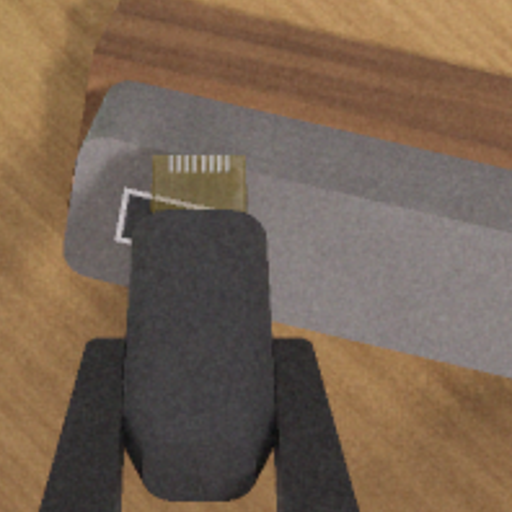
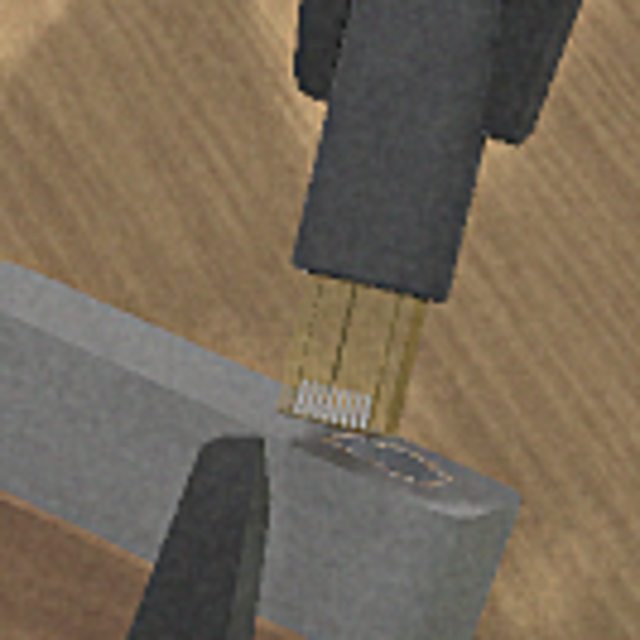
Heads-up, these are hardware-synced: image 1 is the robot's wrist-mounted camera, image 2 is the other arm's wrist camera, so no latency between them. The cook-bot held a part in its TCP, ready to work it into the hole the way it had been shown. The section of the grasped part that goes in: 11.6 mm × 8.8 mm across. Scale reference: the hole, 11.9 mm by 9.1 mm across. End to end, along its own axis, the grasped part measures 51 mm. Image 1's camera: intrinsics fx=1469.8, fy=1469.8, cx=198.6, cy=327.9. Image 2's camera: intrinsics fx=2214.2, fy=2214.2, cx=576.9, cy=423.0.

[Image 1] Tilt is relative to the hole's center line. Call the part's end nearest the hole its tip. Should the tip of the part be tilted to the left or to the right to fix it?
The tip should be tilted to the right.
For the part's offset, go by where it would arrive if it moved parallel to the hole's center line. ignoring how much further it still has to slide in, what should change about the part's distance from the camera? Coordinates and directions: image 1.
make it farther
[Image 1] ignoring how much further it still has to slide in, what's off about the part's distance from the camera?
it's too close
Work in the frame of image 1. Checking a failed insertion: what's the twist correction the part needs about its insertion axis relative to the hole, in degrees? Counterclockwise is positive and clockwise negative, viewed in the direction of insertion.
-10.2°
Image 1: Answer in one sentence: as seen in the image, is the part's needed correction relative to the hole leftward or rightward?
Its needed correction is leftward.
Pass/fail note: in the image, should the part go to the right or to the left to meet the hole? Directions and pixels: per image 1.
To the left
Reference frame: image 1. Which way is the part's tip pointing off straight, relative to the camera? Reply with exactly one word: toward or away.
toward
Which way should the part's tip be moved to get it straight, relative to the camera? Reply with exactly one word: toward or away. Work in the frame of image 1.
away
